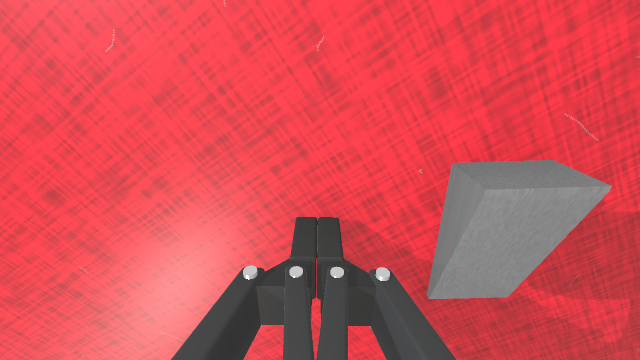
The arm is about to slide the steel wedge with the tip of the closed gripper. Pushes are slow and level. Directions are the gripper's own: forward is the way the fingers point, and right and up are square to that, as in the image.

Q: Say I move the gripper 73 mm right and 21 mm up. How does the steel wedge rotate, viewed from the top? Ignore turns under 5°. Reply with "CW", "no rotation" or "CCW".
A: CW

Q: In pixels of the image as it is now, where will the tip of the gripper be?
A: [485, 198]

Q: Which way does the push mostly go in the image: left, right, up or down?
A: right

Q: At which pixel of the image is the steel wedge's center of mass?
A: [497, 229]
